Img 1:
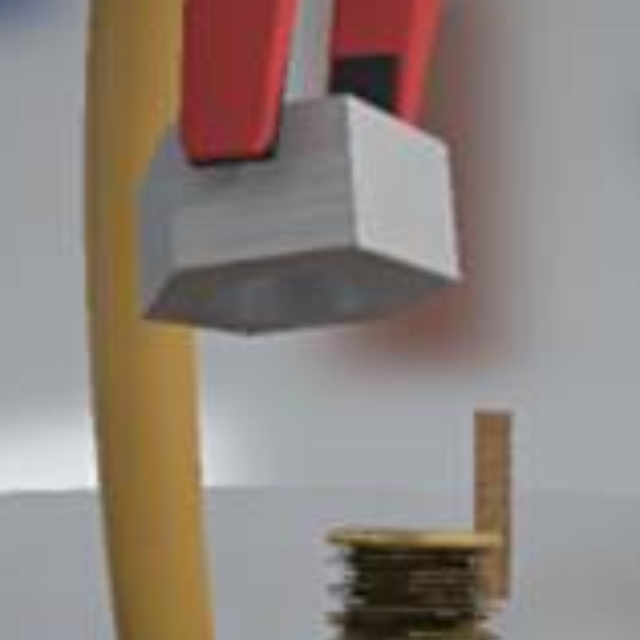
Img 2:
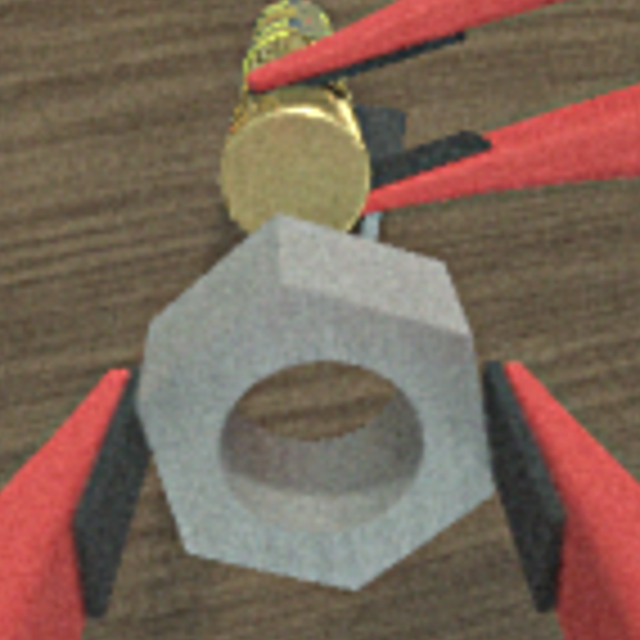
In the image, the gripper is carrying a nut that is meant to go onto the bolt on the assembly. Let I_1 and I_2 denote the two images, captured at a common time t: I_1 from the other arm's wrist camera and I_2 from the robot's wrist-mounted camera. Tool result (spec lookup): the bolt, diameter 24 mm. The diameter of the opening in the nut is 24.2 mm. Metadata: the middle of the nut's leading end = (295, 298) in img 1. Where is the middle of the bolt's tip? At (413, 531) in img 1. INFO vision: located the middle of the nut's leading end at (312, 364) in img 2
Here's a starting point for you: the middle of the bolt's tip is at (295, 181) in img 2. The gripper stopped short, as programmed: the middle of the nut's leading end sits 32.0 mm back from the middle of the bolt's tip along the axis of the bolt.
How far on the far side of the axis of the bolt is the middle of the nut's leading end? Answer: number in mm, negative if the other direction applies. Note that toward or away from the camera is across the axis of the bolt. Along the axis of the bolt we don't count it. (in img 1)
3.6

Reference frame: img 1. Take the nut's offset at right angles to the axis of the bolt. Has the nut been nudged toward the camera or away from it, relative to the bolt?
Away from it

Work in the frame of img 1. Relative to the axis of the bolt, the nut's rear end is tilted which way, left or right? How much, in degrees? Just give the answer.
Left, 5.6 degrees

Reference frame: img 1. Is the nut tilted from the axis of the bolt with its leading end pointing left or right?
Right

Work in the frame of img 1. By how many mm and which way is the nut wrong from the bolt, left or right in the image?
16.4 mm left

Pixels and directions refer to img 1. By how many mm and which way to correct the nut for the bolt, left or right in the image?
16.4 mm right

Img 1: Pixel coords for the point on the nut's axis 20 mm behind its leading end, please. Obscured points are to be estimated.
(287, 165)

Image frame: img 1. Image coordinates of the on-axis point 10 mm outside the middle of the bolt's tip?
(415, 455)

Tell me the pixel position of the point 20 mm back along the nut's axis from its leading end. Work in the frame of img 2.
(321, 449)

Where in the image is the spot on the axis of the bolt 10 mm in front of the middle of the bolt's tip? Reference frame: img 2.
(295, 198)

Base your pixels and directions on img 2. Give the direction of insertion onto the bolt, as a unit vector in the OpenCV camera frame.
[-0.05, -0.42, 0.91]

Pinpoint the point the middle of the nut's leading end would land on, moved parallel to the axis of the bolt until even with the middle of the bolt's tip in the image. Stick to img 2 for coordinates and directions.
(308, 282)

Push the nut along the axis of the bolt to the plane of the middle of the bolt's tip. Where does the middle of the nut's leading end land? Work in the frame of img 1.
(289, 530)
